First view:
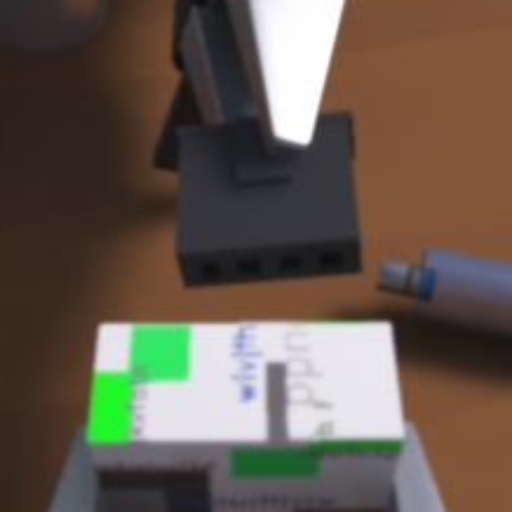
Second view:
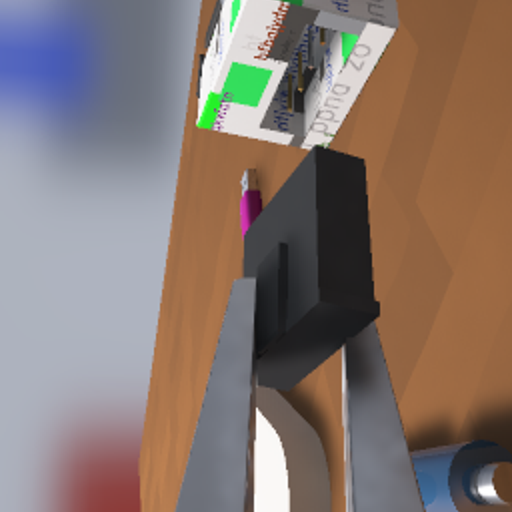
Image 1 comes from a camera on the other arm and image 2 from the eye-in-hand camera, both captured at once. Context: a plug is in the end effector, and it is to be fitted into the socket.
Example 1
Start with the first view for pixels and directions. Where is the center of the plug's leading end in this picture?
[269, 265]

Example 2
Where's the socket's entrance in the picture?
[245, 388]

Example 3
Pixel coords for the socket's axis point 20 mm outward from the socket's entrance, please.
[244, 270]

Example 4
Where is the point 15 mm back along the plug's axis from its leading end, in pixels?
[267, 190]

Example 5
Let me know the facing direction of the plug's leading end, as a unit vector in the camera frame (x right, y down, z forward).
[0.00, 0.78, -0.63]

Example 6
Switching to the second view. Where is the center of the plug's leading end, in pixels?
[301, 197]

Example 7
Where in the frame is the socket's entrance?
[305, 84]

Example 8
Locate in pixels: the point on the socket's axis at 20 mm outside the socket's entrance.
[306, 177]

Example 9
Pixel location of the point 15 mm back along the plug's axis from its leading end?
[301, 279]

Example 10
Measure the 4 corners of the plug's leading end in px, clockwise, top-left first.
[315, 142], [364, 157], [289, 243], [244, 231]

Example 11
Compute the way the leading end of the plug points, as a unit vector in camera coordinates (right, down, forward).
[0.01, -0.78, 0.63]

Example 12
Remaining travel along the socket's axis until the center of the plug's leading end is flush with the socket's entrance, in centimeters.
2.12 cm

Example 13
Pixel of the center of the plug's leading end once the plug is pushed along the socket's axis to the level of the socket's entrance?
[300, 98]

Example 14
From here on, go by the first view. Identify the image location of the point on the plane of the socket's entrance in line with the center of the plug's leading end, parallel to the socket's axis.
[273, 389]

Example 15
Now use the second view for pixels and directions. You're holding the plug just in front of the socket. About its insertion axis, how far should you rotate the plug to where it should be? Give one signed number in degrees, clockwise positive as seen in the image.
-7°

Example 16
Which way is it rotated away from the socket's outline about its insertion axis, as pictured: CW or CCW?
CW

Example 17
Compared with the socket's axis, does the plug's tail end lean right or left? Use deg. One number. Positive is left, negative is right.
0

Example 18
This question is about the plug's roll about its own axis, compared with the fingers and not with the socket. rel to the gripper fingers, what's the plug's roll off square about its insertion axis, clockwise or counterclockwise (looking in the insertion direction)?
clockwise

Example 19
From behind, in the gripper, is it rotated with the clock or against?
with

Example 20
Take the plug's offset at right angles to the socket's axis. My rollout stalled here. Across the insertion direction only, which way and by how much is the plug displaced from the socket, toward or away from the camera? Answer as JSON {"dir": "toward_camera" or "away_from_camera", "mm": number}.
{"dir": "away_from_camera", "mm": 3.7}

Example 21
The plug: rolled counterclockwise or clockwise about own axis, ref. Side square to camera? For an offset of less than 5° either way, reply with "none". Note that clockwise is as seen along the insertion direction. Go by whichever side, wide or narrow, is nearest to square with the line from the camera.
clockwise

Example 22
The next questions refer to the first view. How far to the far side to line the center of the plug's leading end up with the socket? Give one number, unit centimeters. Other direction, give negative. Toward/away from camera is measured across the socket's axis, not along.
-0.04

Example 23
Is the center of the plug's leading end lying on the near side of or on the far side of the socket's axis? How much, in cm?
0.04 cm to the far side
